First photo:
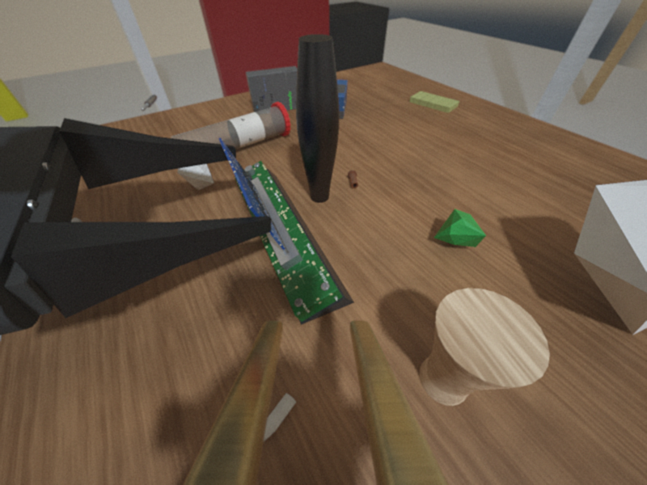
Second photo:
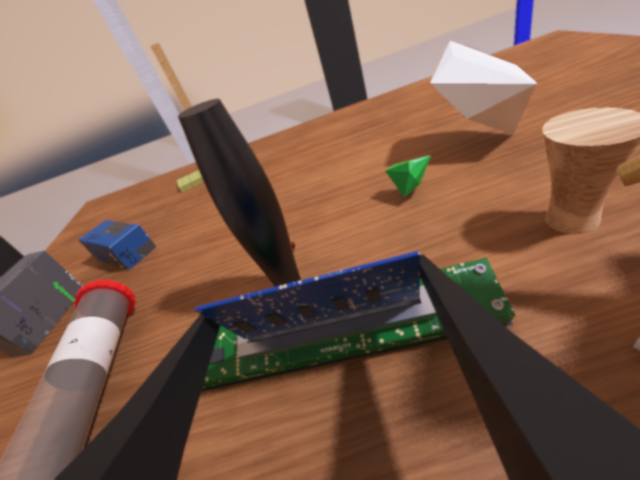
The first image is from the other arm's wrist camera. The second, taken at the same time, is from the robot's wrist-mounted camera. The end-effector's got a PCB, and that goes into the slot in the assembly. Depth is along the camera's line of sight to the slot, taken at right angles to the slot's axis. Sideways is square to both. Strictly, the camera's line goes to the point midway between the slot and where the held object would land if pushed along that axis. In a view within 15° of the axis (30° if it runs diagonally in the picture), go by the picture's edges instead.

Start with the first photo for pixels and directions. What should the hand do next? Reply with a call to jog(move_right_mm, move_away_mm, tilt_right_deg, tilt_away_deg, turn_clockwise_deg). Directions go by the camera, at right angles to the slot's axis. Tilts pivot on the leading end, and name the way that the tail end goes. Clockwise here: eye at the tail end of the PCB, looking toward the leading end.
jog(-0.3, 0.0, 0, 0, 0)
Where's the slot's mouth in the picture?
(267, 214)
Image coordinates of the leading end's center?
(265, 210)
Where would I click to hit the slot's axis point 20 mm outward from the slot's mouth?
(253, 196)
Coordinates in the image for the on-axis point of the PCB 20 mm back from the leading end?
(250, 191)
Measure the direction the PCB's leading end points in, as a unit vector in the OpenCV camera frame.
[0.32, 0.52, 0.79]
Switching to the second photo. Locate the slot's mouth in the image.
(331, 321)
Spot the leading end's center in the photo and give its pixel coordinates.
(328, 318)
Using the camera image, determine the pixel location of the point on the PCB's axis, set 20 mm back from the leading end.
(317, 302)
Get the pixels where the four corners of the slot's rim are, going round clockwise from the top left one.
(248, 337), (418, 298), (420, 303), (249, 343)
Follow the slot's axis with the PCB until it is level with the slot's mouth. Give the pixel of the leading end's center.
(330, 320)
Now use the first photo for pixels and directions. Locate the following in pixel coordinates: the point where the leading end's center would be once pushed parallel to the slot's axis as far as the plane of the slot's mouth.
(267, 214)
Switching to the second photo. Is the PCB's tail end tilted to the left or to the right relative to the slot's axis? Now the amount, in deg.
0°
